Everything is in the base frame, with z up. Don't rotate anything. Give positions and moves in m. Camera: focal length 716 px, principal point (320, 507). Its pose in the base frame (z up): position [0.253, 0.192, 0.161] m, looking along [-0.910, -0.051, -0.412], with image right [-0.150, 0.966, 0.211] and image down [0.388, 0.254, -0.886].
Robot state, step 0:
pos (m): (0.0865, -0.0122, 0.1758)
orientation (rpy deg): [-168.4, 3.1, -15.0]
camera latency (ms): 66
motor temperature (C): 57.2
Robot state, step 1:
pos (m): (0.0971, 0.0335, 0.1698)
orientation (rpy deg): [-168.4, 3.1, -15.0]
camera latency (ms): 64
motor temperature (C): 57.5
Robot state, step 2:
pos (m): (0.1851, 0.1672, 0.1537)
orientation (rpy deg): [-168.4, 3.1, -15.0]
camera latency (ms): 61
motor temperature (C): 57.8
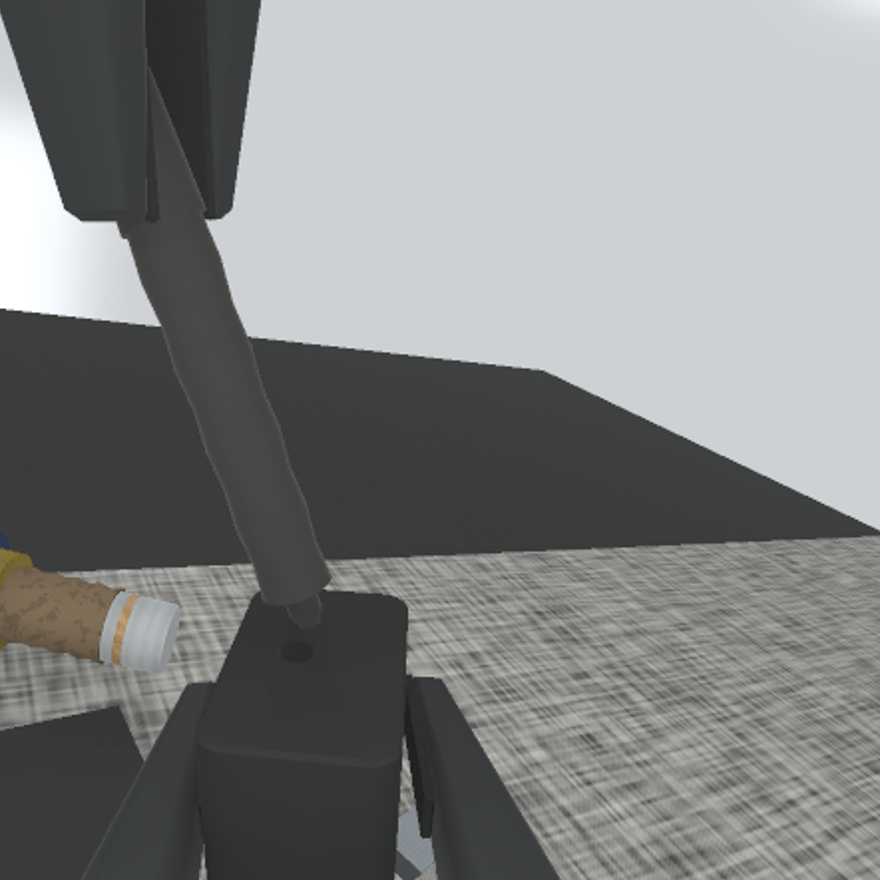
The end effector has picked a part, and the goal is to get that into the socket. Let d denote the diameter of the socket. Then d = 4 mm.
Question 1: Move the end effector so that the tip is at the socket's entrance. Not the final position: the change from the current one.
(0.0033, -0.0006, -0.0017)

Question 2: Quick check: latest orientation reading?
[-168.4, 3.1, -15.0]

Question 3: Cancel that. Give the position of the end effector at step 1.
(0.0971, 0.0335, 0.1698)
